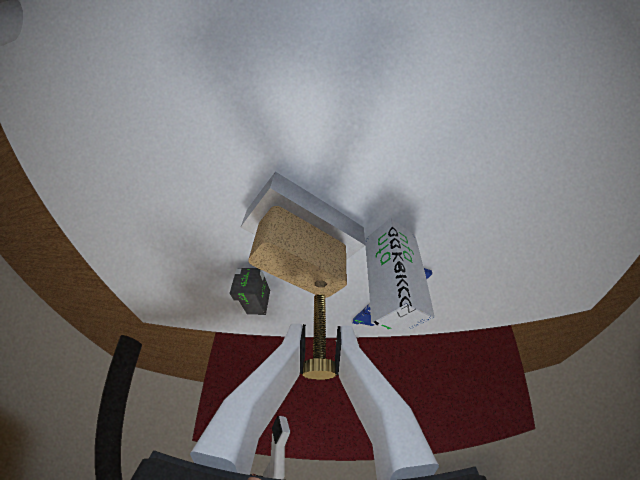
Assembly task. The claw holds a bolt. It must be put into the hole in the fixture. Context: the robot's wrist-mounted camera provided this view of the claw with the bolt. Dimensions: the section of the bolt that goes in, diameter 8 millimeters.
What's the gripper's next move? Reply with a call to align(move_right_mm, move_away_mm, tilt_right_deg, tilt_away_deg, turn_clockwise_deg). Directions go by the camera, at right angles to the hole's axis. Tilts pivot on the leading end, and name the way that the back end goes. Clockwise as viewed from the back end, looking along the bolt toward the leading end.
align(0.0, -2.6, -2, 0, 0)
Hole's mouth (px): (320, 284)
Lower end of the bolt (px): (319, 296)
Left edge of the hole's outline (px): (314, 283)
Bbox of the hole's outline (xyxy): [314, 280, 326, 287]
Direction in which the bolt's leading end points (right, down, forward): [0.01, -0.73, 0.69]
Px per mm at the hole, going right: 1.5
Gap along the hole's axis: 8.5 mm
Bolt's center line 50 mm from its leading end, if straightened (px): (315, 368)
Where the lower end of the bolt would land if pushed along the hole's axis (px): (320, 286)
